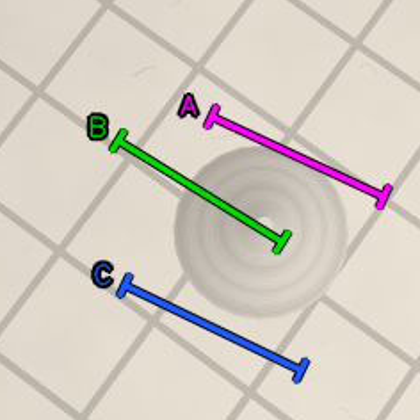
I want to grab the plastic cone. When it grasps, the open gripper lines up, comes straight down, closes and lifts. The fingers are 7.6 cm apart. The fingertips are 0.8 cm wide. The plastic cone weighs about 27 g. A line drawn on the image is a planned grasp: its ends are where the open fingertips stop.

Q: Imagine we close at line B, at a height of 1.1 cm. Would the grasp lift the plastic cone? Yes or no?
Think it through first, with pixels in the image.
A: Open fingertips: (118, 140) and (281, 242)
Way in: a finger hits the plastic cone at (285, 240).
Answer: No
